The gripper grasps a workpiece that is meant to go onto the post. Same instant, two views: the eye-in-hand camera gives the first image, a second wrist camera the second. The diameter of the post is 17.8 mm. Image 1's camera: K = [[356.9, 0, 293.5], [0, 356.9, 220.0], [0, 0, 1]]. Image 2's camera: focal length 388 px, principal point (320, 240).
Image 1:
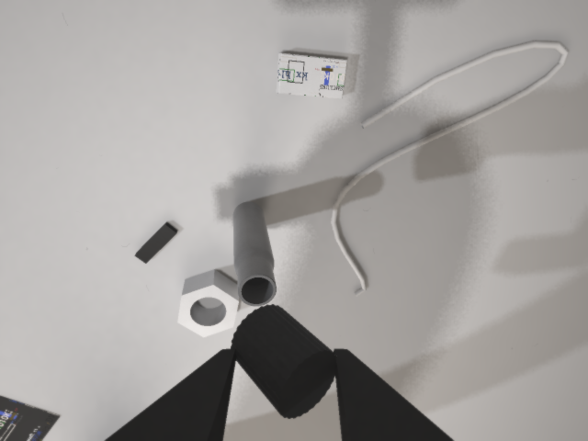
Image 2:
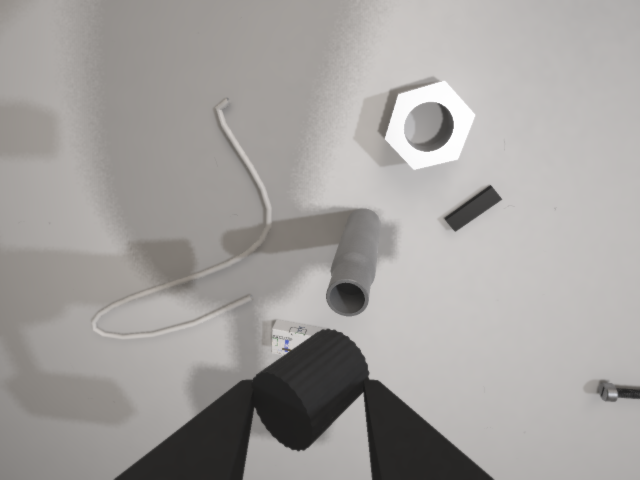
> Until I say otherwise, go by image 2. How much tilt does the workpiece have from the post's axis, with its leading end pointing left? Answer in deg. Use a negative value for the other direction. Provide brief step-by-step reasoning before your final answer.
Leading end at (338, 362)
20 mm back along its center line: (298, 395)
If it were straight, that would be at (329, 408)
The difference has a component of 33.1 px left
At about 3.43 px/mm, that's 33.1 / 3.43 = 9.7 mm
Its tail end leans asin(9.7 / 20) = 29° that way, so its leading end points right
So: -29

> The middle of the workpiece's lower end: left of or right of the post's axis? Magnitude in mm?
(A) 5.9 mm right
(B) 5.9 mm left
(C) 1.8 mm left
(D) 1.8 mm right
D

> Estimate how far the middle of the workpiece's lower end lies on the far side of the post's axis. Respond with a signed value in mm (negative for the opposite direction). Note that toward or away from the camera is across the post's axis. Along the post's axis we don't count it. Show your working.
Image 2: leading end at (338, 362), post at (347, 298)
Image 1: leading end at (260, 333), post at (257, 290)
Let g be the gap along the axis, d the offset away from image 2's camera, and s the offset to the right in image 2
s ≈ 1.8 mm
In image 2 it looks 21.3 mm out along the axis: 0.52 g + 0.86 d - 0.01 s = 21.3
In image 1 it looks 15.5 mm out along the axis: 0.56 g - 0.81 d - 0.17 s = 15.5
Solving: g = 34.2 mm, d = 4.1 mm
So: 4.1
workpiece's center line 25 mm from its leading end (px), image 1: (303, 378)
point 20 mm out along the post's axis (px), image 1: (260, 319)
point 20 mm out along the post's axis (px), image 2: (340, 326)
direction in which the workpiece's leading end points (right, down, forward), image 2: [0.63, -0.27, 0.73]
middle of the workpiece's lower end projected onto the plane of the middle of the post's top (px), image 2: (349, 308)
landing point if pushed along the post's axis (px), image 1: (254, 282)
